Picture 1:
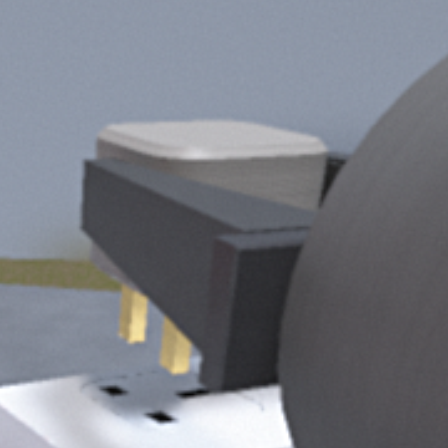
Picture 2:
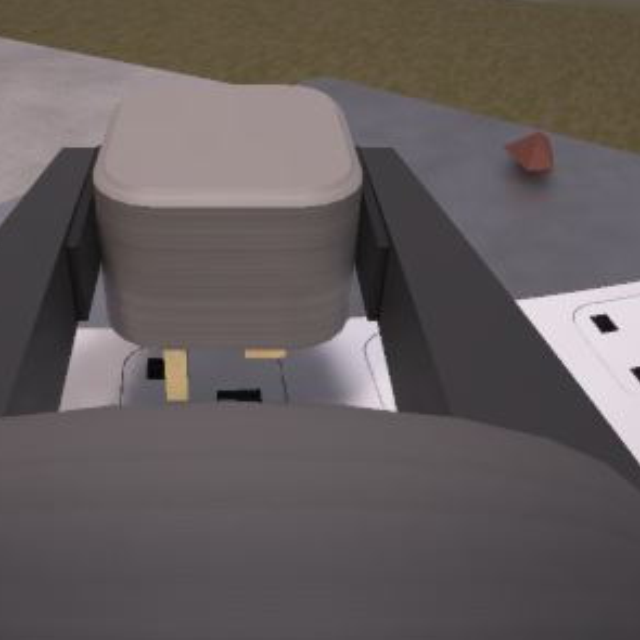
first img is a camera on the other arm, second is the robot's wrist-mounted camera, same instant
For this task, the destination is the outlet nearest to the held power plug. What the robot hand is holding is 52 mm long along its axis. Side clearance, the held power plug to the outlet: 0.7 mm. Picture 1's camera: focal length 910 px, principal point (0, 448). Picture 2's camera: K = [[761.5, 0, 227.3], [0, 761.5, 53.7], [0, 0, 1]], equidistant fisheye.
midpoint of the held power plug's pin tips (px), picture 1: (185, 349)
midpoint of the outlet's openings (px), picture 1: (169, 397)
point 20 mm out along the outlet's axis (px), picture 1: (173, 320)
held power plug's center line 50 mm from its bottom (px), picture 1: (208, 140)
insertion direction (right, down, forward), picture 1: [0.02, 0.92, 0.38]
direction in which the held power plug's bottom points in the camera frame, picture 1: [-0.01, 0.89, 0.45]
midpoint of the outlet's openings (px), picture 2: (203, 399)
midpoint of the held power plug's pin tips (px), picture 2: (227, 352)
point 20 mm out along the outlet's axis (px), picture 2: (201, 326)
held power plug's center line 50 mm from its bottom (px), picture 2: (227, 138)
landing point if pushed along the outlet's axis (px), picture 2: (227, 393)
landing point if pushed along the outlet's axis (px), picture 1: (182, 392)

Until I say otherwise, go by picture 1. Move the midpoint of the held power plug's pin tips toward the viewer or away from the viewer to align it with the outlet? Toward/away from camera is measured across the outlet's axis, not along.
toward

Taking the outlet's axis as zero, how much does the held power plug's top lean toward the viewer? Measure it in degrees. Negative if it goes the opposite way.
3.7

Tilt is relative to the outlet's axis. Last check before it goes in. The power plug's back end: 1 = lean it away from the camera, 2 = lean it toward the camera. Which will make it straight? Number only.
1

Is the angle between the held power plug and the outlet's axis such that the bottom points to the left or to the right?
left

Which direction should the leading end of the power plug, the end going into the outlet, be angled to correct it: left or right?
right
